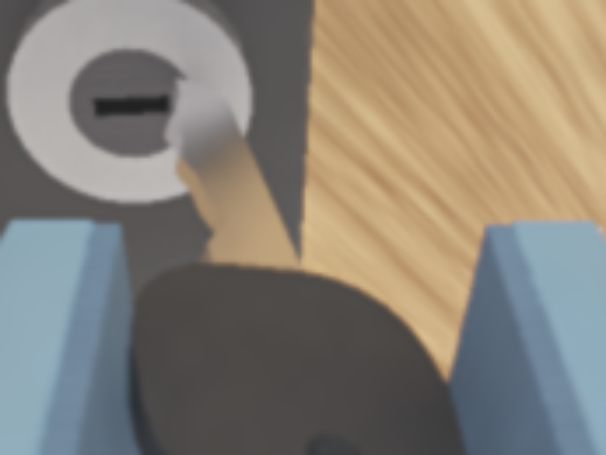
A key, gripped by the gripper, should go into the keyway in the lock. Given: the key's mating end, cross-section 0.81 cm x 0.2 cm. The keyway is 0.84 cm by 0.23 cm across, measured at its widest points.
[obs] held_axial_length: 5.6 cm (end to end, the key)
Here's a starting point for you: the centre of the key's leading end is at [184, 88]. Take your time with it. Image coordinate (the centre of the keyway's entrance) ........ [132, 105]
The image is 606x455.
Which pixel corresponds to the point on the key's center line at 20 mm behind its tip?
[223, 192]

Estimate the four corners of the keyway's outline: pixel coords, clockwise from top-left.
[92, 98], [169, 94], [170, 113], [95, 116]

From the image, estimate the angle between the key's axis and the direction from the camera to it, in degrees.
30

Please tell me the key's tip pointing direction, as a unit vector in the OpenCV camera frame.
[-0.24, -0.64, 0.73]

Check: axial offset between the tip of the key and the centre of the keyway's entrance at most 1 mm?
Yes

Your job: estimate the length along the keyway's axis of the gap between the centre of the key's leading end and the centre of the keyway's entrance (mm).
0.9

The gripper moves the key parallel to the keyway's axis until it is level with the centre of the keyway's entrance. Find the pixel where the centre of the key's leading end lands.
[184, 84]

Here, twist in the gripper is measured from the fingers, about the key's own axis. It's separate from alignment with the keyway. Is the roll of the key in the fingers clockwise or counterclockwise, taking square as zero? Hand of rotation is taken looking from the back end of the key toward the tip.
Clockwise

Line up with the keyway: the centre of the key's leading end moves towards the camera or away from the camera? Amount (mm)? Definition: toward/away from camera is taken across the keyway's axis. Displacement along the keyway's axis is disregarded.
2.7 mm away

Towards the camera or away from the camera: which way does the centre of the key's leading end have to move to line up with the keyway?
Away

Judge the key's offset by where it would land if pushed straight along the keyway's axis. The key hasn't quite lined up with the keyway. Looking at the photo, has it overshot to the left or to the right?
It has overshot to the right.

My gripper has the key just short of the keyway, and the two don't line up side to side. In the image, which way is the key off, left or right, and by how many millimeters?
Right, 5.9 mm

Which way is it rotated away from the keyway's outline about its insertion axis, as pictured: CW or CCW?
CW

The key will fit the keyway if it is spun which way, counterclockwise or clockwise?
counterclockwise

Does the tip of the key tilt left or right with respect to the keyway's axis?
Left

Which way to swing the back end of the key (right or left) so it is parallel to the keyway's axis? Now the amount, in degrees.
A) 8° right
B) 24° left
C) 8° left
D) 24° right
C
